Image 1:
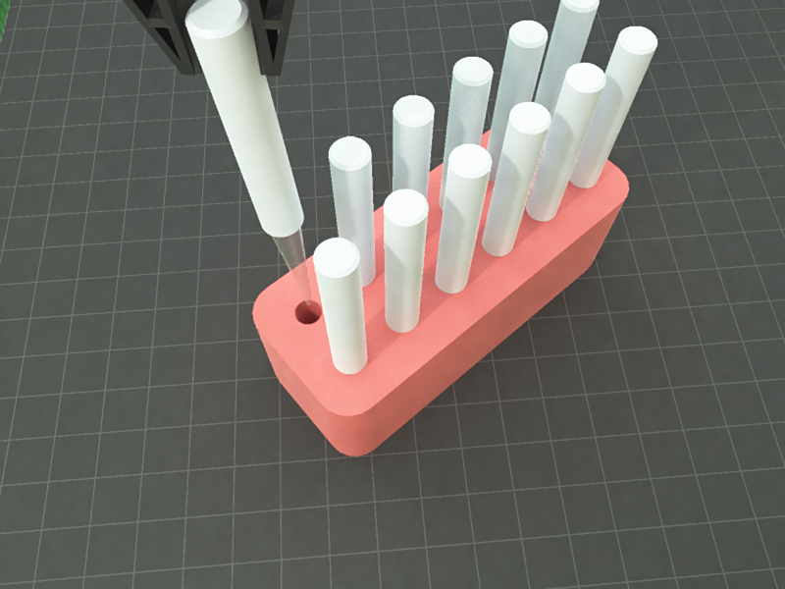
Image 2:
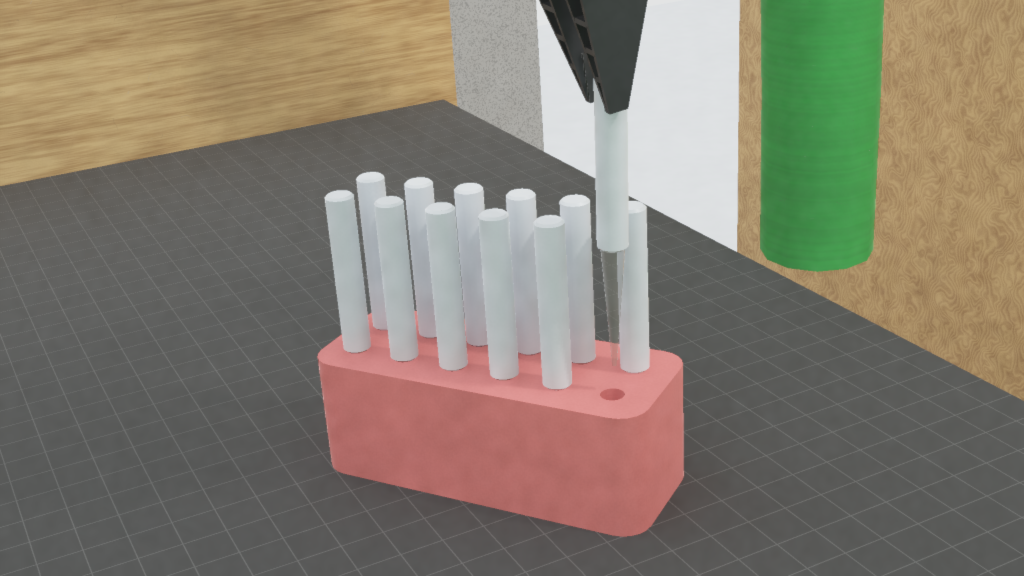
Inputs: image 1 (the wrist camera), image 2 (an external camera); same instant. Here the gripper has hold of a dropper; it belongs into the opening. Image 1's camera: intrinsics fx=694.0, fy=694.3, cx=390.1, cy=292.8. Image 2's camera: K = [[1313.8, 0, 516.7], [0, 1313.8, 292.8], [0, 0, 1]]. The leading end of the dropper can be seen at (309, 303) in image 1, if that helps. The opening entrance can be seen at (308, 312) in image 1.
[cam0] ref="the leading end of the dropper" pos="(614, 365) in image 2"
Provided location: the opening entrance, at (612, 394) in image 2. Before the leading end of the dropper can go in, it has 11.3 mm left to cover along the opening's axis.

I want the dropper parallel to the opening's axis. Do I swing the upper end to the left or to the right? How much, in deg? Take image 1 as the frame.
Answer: 2° right
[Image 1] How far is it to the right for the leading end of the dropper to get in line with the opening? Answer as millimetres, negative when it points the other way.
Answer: -1
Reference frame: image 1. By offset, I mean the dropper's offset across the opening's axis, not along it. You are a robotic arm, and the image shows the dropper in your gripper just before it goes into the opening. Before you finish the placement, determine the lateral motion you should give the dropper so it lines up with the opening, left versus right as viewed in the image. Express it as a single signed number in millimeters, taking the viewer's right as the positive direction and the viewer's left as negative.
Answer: -1 mm
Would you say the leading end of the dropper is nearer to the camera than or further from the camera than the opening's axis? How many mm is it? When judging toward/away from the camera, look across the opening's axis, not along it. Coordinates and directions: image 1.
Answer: 2 mm nearer
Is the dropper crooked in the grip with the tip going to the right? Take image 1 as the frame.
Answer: Yes
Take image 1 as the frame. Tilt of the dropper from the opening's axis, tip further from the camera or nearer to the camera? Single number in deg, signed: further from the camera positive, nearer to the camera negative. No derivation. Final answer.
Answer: -1
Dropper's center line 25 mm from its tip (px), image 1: (297, 265)
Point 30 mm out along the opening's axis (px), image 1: (298, 269)
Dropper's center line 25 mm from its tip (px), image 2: (613, 306)
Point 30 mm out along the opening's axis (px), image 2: (610, 323)
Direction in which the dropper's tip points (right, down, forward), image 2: [0.05, 0.89, 0.45]
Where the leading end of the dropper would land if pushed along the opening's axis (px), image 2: (615, 391)
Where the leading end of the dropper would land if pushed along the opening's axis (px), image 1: (312, 317)
